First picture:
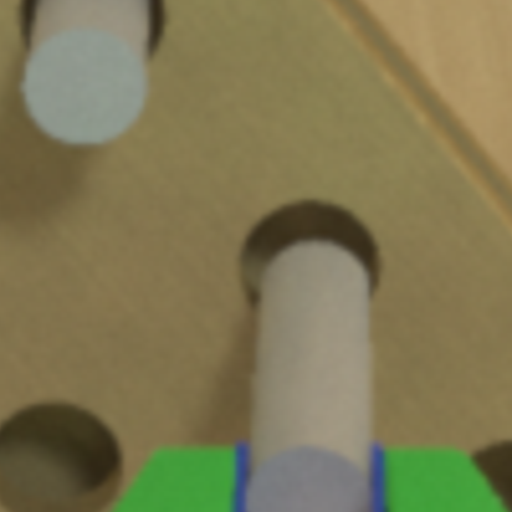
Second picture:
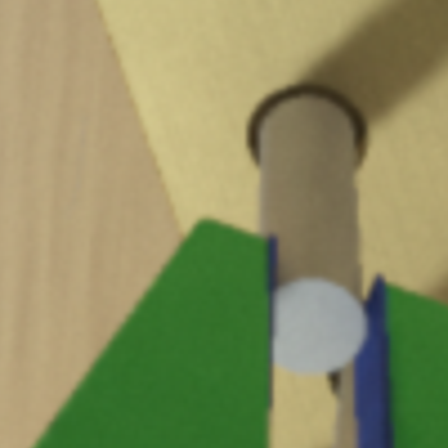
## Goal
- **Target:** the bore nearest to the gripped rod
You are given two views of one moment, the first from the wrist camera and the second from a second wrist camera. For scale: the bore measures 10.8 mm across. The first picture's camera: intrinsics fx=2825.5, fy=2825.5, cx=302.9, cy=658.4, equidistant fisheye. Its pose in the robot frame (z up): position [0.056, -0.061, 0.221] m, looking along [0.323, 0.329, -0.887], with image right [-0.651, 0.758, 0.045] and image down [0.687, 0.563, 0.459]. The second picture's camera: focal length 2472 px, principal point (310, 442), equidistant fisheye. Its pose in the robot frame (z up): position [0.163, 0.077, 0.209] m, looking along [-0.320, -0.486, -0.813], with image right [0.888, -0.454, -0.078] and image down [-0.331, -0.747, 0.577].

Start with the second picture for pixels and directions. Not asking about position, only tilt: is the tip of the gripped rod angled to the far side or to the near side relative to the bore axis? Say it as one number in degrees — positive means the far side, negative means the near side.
4
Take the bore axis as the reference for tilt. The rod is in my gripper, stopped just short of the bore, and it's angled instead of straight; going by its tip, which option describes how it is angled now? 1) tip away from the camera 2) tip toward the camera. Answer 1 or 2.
1
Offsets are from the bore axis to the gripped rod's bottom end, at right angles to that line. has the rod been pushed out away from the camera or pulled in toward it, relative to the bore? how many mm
pulled in toward the camera, 1 mm
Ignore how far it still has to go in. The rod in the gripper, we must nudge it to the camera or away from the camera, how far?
Away from the camera, 1 mm.
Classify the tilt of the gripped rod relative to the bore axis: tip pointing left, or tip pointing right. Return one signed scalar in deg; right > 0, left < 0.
-5
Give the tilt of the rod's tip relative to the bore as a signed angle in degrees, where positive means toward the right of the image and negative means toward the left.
-5°
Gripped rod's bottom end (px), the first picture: (315, 291)
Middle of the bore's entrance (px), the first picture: (309, 267)
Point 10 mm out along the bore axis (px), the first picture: (316, 313)
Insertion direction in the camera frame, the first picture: [-0.04, -0.46, 0.89]
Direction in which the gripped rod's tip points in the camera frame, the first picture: [0.02, -0.53, 0.85]
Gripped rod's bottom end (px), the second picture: (306, 139)
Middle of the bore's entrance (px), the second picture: (307, 138)
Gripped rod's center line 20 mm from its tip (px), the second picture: (309, 247)
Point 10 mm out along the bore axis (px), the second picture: (298, 194)
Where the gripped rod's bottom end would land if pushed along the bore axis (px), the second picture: (309, 127)
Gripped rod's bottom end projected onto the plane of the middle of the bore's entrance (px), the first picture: (313, 281)
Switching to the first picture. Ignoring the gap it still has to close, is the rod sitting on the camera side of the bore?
No
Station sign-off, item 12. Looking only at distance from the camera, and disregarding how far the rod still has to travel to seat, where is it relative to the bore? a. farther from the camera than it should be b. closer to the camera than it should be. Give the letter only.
a
